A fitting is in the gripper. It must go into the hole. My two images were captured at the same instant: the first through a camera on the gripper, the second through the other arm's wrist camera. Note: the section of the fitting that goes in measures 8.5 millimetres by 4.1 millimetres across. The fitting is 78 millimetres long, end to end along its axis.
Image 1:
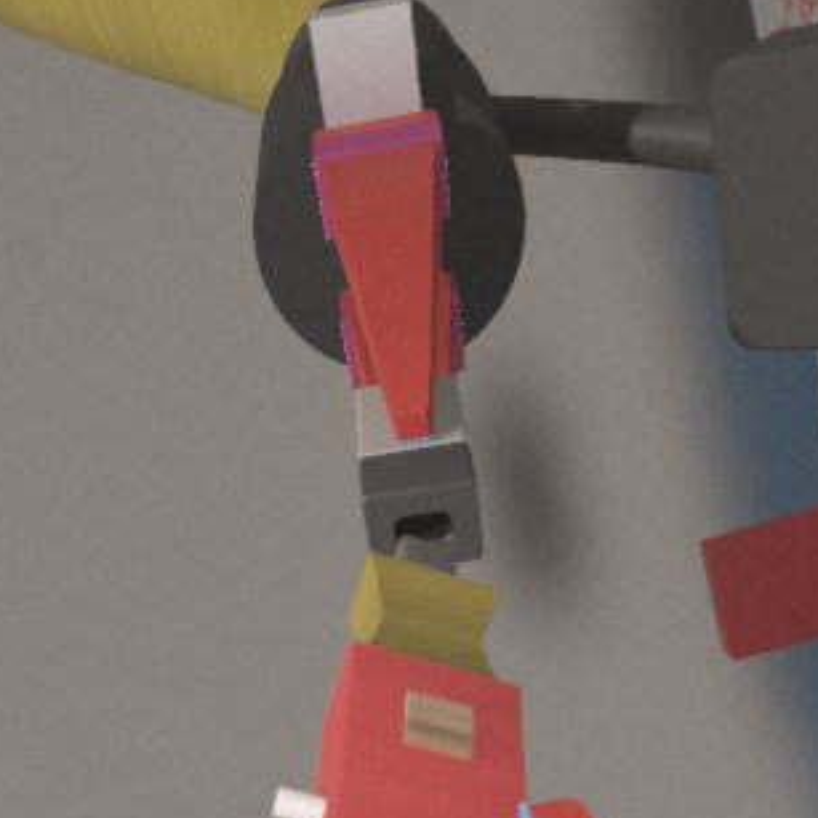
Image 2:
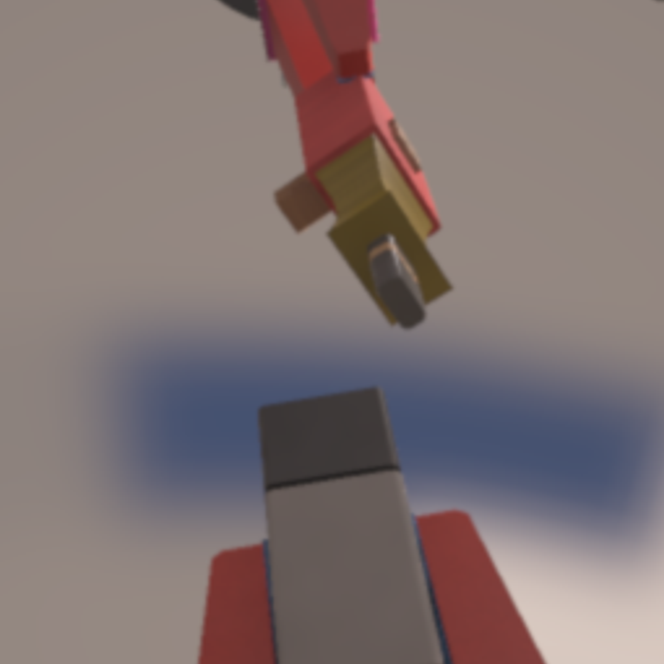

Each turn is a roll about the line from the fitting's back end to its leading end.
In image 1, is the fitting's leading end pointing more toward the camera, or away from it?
away
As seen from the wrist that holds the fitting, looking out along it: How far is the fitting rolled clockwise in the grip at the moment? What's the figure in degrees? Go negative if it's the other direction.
+25
